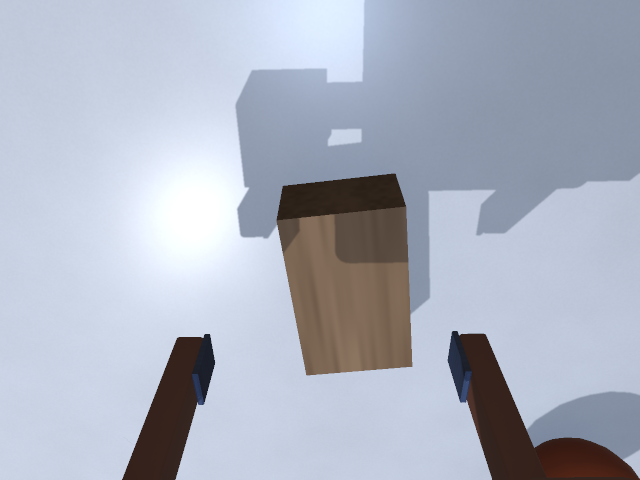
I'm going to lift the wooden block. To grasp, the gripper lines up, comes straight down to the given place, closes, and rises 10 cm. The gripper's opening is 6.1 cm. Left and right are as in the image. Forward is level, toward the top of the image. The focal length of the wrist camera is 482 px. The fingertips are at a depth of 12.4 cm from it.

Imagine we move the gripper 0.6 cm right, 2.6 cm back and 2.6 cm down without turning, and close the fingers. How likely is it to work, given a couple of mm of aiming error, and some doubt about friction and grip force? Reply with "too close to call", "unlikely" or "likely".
too close to call
